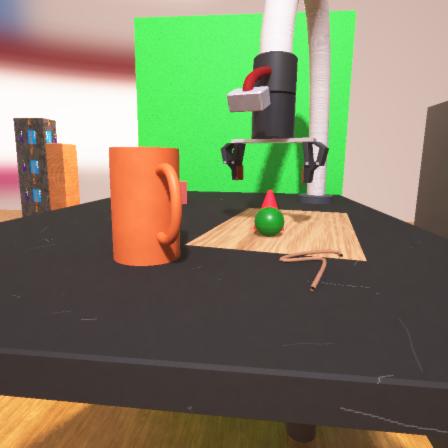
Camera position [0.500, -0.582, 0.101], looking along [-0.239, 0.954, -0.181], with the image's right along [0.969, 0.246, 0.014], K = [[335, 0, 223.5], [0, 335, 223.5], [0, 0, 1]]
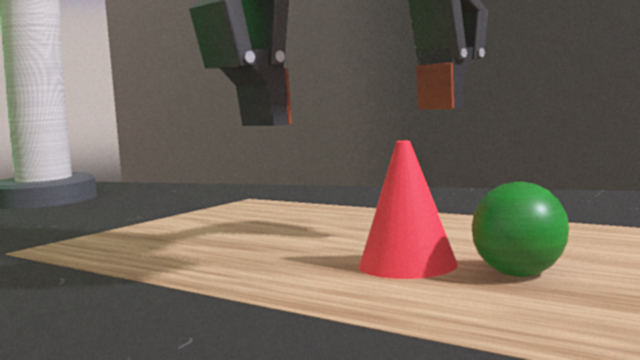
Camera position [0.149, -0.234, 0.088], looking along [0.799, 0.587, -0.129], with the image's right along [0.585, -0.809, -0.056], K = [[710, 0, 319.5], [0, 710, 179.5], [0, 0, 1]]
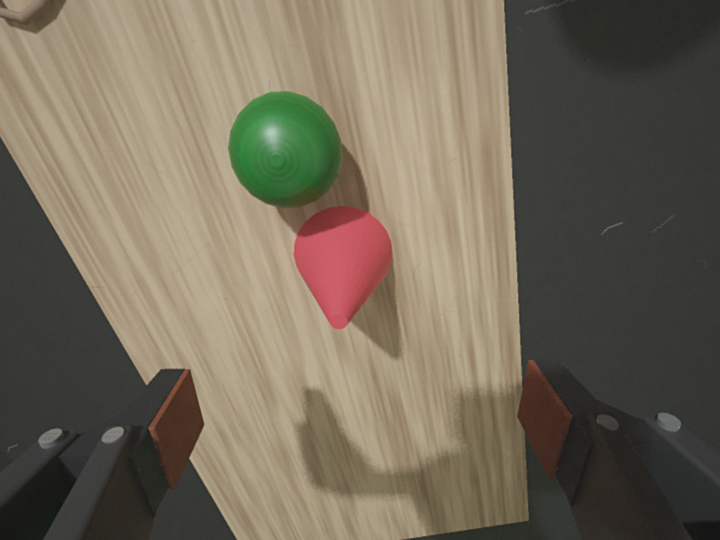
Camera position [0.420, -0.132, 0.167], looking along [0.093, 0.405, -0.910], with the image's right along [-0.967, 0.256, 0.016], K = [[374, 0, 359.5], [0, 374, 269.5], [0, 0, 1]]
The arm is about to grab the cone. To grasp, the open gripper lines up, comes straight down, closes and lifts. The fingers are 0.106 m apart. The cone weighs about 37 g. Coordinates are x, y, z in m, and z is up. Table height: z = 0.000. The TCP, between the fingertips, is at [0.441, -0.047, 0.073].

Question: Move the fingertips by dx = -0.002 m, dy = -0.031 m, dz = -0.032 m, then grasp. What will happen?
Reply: It's held firmly, and lifts cleanly.
